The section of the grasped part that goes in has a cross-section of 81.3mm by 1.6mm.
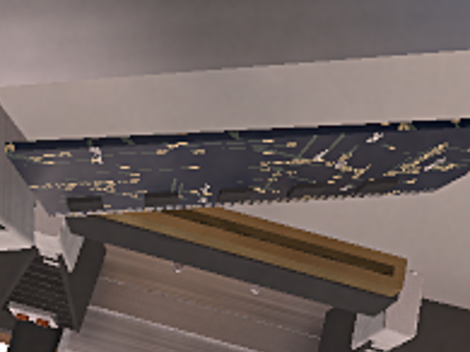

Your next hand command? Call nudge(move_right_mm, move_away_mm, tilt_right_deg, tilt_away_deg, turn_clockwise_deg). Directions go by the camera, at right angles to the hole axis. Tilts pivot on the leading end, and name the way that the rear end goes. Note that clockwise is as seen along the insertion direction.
nudge(-0.2, 4.8, -4, 9, 21)
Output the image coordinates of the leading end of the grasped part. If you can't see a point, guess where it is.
[247, 201]
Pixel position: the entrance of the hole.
[237, 228]
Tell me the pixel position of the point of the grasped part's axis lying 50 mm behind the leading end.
[298, 133]
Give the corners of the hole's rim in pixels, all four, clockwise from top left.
[84, 180], [392, 265], [390, 276], [80, 190]
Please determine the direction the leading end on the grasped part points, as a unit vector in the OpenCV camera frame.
[-0.12, 0.20, 0.97]
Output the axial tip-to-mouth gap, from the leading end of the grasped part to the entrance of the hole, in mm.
31.7 mm
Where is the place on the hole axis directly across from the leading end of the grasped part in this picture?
[253, 180]
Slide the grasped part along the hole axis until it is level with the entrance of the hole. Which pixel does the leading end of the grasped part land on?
[232, 245]
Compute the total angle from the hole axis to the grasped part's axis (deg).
10°
